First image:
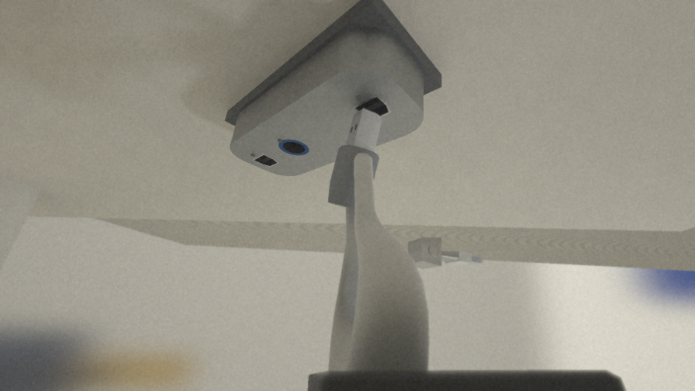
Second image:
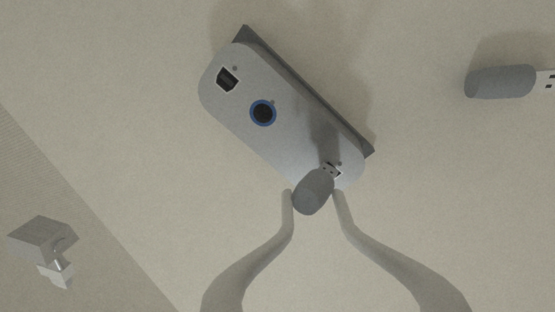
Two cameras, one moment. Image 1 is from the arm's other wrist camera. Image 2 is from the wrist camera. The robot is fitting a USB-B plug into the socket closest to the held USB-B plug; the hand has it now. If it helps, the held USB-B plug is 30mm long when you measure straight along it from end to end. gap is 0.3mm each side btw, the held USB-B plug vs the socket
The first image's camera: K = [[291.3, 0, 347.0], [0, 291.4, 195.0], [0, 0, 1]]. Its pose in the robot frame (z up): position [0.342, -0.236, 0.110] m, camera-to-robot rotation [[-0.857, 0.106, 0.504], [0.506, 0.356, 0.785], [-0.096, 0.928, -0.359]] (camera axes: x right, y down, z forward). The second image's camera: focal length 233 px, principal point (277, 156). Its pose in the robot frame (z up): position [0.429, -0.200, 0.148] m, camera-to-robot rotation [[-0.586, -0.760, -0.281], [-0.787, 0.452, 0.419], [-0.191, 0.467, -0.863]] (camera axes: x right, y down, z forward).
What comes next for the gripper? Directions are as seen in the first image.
Tilt the USB-B plug's tail end 9 degrees right and 16 degrees towards the camera, pivoting on its tip. Roll it 23 degrees clockwise, as seen from its tail end. Move the USB-B plug 1.3 mm right. Then slide it straight in.
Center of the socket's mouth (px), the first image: (373, 109)
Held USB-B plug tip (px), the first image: (368, 115)
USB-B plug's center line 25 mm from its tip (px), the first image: (349, 192)
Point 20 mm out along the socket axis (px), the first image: (369, 165)
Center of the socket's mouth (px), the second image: (328, 172)
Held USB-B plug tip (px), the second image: (328, 172)
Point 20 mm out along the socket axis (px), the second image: (328, 198)
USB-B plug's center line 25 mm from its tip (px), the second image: (308, 196)
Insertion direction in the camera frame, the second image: [0.19, -0.47, 0.86]
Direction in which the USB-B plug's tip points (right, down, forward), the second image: [0.47, -0.31, 0.83]
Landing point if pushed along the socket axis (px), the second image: (328, 169)
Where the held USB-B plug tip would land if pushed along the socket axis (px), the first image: (369, 109)

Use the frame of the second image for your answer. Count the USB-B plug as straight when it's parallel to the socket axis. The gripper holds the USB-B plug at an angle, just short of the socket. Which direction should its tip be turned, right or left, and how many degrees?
Left, 16 degrees
